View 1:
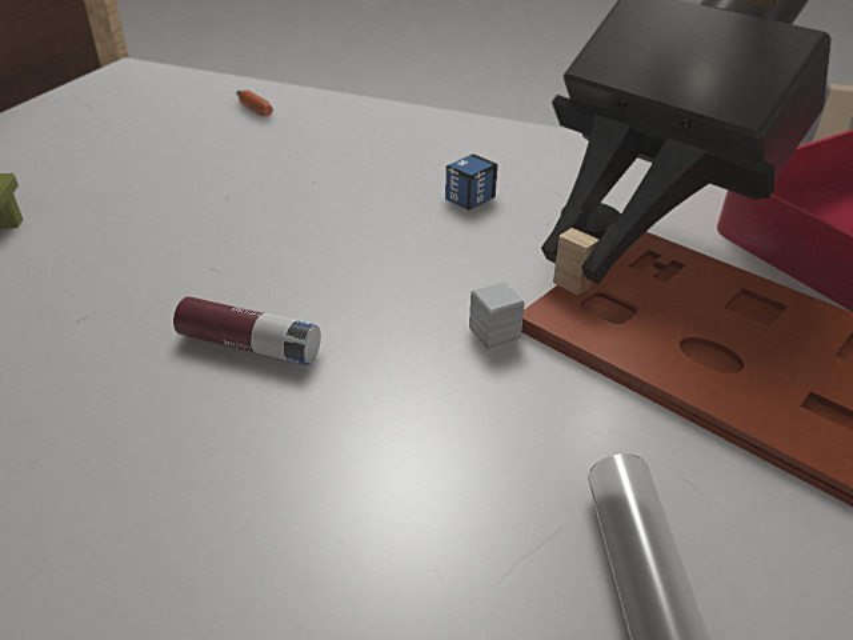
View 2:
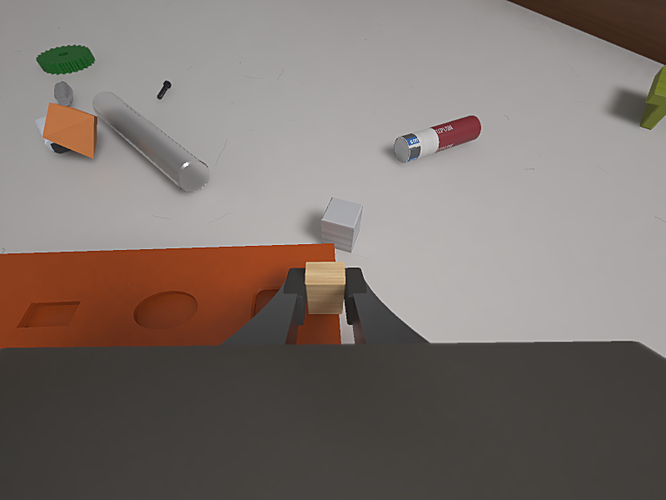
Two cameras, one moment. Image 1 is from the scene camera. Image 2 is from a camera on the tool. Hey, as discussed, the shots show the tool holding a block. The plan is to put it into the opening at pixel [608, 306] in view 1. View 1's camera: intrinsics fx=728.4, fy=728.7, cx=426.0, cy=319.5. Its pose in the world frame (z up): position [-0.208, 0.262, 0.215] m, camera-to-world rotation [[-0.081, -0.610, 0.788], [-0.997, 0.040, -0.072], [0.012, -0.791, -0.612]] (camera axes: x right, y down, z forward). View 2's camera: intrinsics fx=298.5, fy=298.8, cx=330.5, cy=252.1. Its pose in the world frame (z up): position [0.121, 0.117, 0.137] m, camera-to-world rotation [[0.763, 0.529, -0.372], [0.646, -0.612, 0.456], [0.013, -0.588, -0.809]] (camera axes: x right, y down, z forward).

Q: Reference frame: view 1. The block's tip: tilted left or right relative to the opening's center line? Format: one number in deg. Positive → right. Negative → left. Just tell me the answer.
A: 0
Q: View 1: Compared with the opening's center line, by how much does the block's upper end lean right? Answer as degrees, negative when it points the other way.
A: 0
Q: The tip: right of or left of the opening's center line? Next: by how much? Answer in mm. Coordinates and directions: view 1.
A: 19 mm left
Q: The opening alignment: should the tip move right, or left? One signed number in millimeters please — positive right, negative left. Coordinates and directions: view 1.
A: +19
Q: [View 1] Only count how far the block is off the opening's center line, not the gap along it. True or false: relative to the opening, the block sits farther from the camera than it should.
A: True
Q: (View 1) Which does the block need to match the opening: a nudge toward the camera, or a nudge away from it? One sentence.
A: It needs a nudge toward the camera.
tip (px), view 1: (571, 284)
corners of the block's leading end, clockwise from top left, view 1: (552, 282), (564, 274), (590, 287), (578, 295)
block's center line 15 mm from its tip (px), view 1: (575, 259)
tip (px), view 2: (325, 303)
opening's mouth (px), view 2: (279, 304)
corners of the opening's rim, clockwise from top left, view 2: (255, 288), (304, 287), (303, 322), (252, 324)
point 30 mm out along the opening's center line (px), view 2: (269, 270)
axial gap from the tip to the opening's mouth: 2 mm
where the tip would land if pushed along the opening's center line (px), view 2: (325, 305)
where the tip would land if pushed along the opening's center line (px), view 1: (571, 287)
